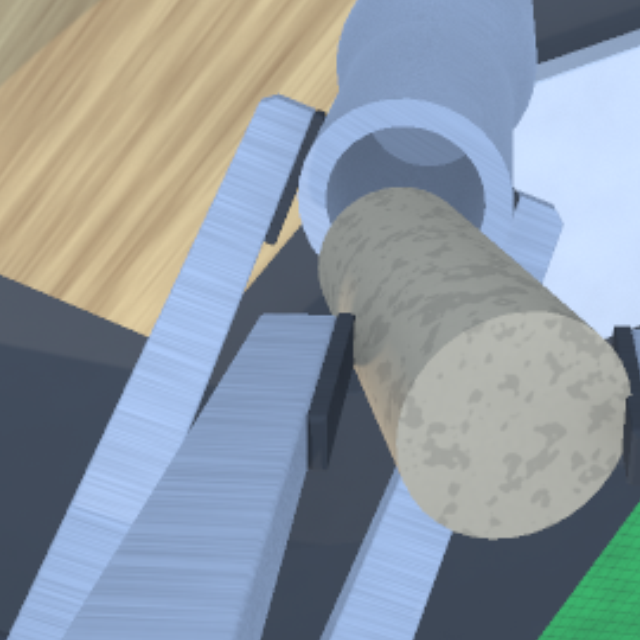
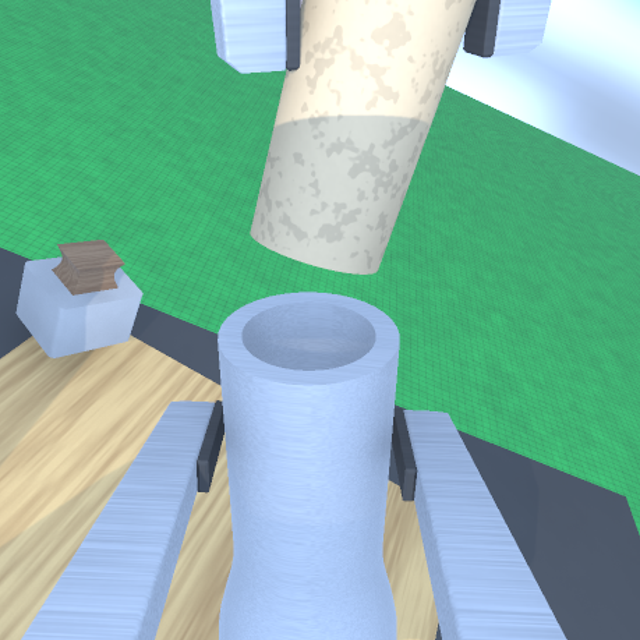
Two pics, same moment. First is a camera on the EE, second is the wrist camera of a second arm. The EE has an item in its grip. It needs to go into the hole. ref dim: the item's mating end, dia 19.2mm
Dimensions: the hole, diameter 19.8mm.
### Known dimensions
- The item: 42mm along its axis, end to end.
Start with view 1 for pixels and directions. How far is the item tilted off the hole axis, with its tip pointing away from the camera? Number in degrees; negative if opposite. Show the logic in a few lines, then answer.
Tip at (396, 262)
30 mm back along its center line: (474, 369)
If it were straight, that would be at (366, 398)
The difference has a component of 41.4 px towards the camera
At about 9.71 px/mm, that's 41.4 / 9.71 = 4.3 mm
Its rear end leans asin(4.3 / 30) = 8° that way, so its tip points away from the camera
Final answer: 8
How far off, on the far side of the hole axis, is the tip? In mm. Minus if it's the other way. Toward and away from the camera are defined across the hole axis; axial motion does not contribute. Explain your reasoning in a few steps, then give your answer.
View 1: tip at (396, 262), hole at (405, 202)
View 2: tip at (314, 250), hole at (308, 333)
Let g be the gap along the axis, d the offset away from view 1's camera, and s the offset to the right in view 1
s ≈ 0.5 mm
In view 1 it looks 6.8 mm out along the axis: 0.37 g + 0.93 d = 6.8
In view 2 it looks 11.3 mm out along the axis: 0.86 g - 0.5 d + 0.08 s = 11.3
Solving: g = 14.1 mm, d = 1.7 mm
Final answer: 1.7
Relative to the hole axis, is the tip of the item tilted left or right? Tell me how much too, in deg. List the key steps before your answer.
Tip at (396, 262)
30 mm back along its center line: (474, 369)
If it were straight, that would be at (366, 398)
The difference has a component of 99.1 px right
At about 11.08 px/mm, that's 99.1 / 11.08 = 8.9 mm
Its rear end leans asin(8.9 / 30) = 17° that way, so its tip points left
Final answer: 17° left
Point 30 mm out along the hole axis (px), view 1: (381, 310)
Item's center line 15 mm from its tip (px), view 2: (347, 138)
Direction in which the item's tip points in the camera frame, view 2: [-0.27, 0.90, 0.34]
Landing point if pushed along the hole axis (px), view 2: (313, 339)
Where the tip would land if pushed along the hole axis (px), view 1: (406, 216)
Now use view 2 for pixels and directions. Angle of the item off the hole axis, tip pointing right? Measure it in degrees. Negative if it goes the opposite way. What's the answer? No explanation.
-16
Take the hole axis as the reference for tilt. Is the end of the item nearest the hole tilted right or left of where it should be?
left
